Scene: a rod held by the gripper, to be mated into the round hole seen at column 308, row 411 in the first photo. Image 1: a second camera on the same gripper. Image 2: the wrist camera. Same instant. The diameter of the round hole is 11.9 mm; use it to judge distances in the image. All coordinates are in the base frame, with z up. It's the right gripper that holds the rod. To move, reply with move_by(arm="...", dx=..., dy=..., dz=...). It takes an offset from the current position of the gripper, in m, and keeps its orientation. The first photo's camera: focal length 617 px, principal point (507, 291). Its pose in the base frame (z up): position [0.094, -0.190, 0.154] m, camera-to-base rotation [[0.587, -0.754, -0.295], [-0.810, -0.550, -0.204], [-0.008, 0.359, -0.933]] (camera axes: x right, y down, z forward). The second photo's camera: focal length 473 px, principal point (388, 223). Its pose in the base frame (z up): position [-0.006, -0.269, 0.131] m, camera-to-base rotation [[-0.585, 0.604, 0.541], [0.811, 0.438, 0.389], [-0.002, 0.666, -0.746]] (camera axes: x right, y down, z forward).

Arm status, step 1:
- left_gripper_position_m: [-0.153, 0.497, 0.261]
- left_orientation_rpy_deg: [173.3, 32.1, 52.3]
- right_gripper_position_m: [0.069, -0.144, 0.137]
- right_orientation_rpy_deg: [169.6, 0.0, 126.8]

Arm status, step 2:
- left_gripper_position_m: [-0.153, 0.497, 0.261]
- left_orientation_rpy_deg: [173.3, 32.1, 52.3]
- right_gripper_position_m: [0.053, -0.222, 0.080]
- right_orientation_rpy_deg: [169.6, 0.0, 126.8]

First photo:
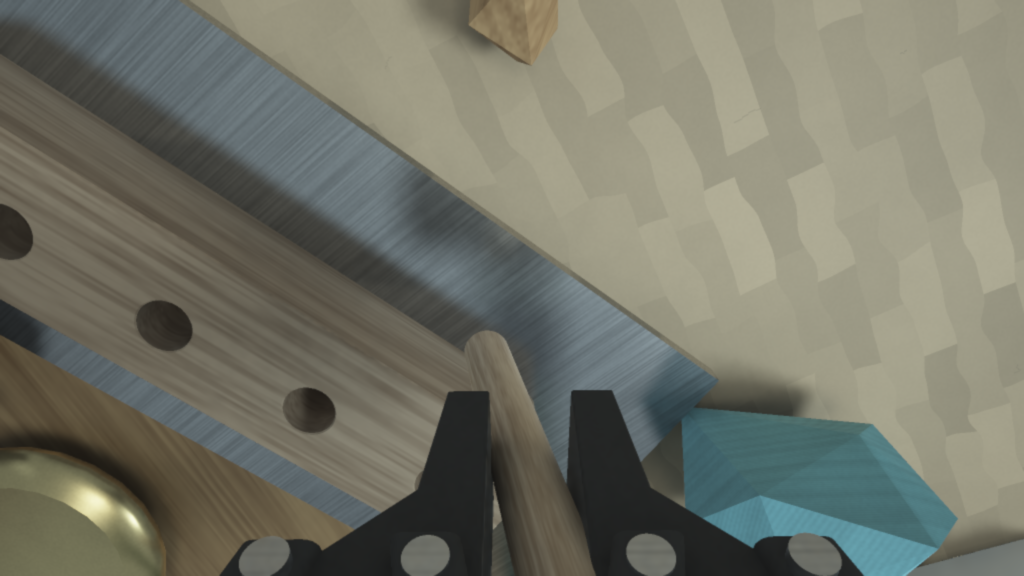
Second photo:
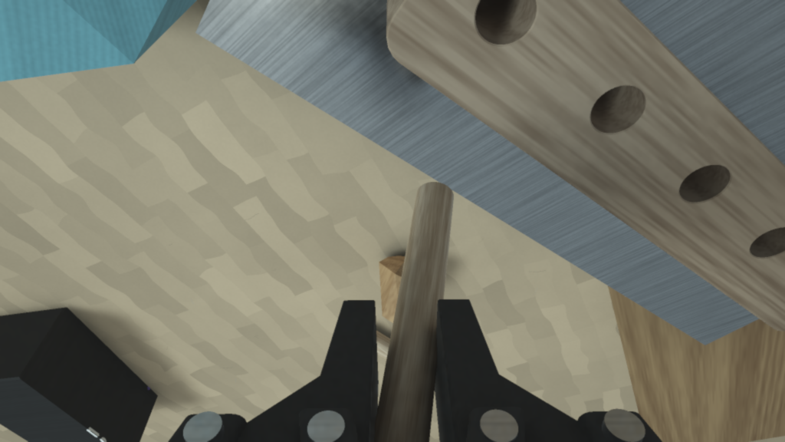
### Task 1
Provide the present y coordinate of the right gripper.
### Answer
-0.222
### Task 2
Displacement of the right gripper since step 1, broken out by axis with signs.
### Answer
[-0.016, -0.078, -0.057]
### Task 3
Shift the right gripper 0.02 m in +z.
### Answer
move_by(arm="right", dx=0.000, dy=0.000, dz=0.020)
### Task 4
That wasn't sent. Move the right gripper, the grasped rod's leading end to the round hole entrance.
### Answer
move_by(arm="right", dx=-0.039, dy=0.022, dz=-0.007)
